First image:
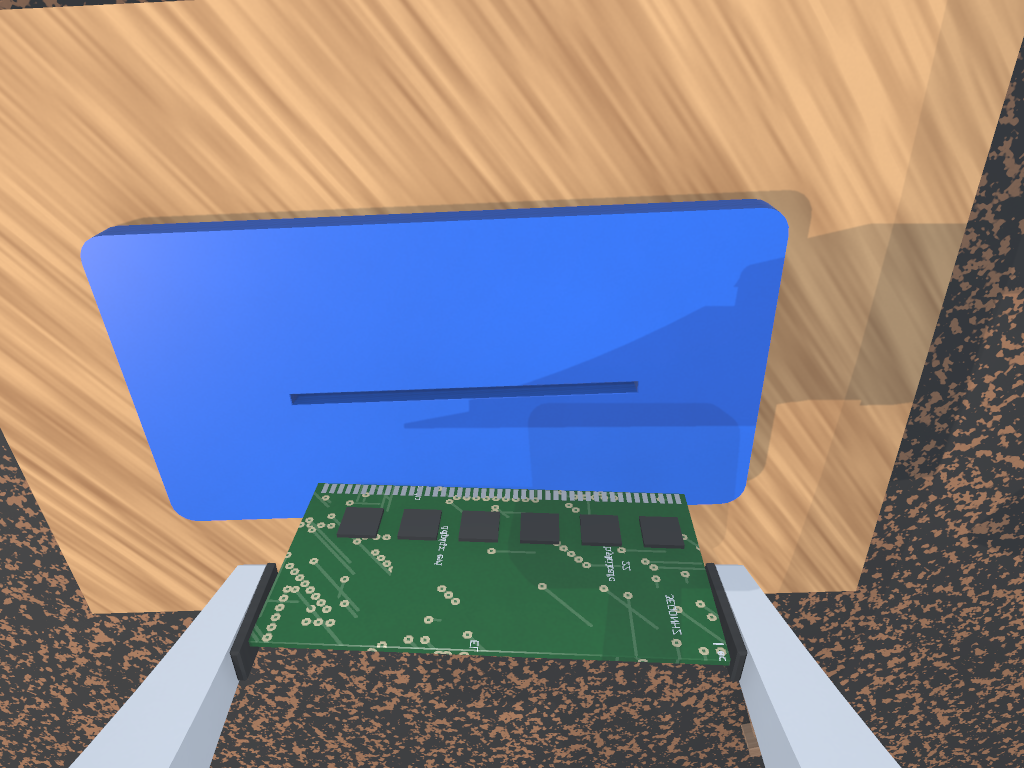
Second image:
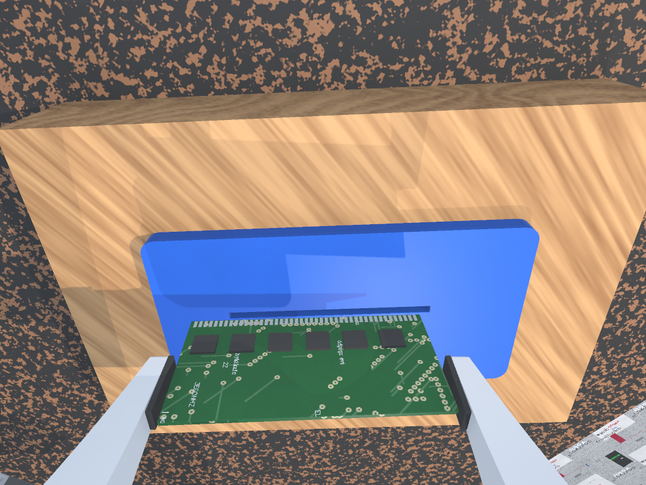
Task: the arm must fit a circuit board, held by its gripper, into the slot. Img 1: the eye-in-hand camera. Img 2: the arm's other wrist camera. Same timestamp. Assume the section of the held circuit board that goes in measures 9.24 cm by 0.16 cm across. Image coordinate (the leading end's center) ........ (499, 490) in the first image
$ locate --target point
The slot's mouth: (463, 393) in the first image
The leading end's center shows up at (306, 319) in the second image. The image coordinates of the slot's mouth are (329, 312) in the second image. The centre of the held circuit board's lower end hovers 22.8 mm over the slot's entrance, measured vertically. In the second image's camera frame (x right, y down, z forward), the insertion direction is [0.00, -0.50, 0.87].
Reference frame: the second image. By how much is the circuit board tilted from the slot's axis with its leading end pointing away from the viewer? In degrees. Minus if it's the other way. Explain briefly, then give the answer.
If it were straight, the circuit board would be seen about 40° from end-on
It's seen about 38° from end-on
Its rear end leans 40 - 38 = 2° toward the viewer, so its leading end points away from the viewer
Answer: 2

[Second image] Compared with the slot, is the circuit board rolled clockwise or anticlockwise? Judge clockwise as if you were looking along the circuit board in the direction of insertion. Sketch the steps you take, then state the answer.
Across its leading end, its midline runs from (197, 322) to (413, 315)
Matched to the slot, that would run from (198, 326) to (414, 312)
So it's rolled about 2° clockwise
Answer: Clockwise

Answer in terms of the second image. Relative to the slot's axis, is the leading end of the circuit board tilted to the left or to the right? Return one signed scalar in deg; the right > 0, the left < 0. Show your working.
Leading end at (306, 319)
30 mm back along its center line: (308, 374)
If it were straight, that would be at (304, 375)
The difference has a component of 4.1 px to the right
At about 2.9 px/mm, that's 4.1 / 2.9 = 1.4 mm
Its rear end leans asin(1.4 / 30) = 3° that way, so its leading end points to the left
Answer: -3

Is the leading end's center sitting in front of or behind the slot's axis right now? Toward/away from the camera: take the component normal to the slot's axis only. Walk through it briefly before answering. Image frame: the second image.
The second image: leading end at (306, 319), slot at (329, 312)
The first image: leading end at (499, 490), slot at (463, 393)
Let g be the gap along the axis, d the offset away from the second image's camera, and s the offset to the right in the second image
s ≈ -9.8 mm
In the second image it looks 2.4 mm out along the axis: 0.63 g + 0.78 d + 0.03 s = 2.4
In the first image it looks 23.4 mm out along the axis: 0.51 g - 0.86 d + 0.11 s = 23.4
Solving: g = 22.8 mm, d = -15.0 mm
Answer: In front
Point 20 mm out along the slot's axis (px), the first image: (459, 434)
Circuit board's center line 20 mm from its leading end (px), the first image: (494, 547)
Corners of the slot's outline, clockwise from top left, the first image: (292, 394), (635, 381), (635, 392), (294, 405)
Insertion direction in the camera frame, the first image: [0.00, -0.50, 0.87]
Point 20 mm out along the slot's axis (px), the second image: (330, 342)
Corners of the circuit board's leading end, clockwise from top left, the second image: (197, 320), (413, 314), (413, 317), (198, 323)
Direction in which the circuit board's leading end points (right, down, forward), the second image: [-0.05, -0.48, 0.88]
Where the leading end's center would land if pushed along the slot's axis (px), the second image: (308, 286)
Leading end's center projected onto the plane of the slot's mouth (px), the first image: (499, 439)
